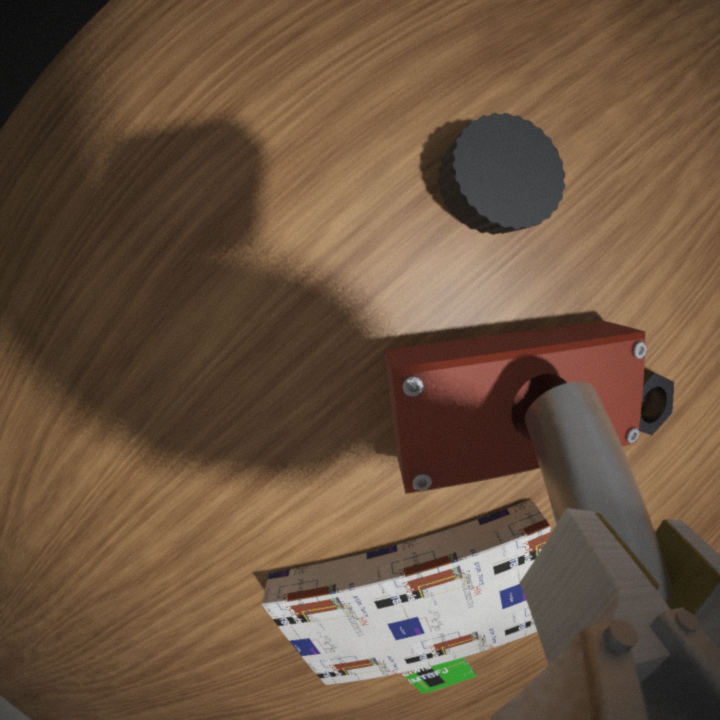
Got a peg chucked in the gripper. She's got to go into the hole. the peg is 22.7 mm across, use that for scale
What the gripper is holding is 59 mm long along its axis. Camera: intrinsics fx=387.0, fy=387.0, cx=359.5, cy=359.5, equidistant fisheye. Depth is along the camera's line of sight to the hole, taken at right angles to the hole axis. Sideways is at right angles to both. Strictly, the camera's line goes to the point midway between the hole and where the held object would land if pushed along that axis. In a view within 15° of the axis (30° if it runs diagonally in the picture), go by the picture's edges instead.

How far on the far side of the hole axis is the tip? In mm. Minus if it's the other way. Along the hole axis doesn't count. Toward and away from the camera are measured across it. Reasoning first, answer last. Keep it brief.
Tip at x=561, y=408, hole at x=543, y=408
Gap along the axis ≈ 14.3 mm
Pushed straight in, it lands at x=540, y=393
Its miss has a component of 10.8 px towards the camera
Scale that way ≈ 2.54 px/mm
Offset = 10.8 / 2.54 = 4.3 mm
Answer: -4.3
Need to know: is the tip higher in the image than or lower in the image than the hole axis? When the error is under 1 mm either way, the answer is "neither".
higher
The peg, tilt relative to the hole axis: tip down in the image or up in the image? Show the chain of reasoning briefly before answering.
Tip at x=561, y=408
30 mm back along its center line: x=596, y=503
If it were straight, that would be at x=622, y=453
The difference has a component of 57.0 px down in the image
At about 4.31 px/mm, that's 57.0 / 4.31 = 13.2 mm
Its rear end leans asin(13.2 / 30) = 26° that way, so its tip points up in the image
Answer: up
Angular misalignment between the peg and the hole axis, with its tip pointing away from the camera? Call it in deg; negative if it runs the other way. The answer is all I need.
-19
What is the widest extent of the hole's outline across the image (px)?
71 px
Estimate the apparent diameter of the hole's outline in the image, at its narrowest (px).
57 px
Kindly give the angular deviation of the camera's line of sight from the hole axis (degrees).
34°
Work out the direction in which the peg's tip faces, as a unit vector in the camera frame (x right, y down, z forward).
[-0.02, -0.71, 0.71]
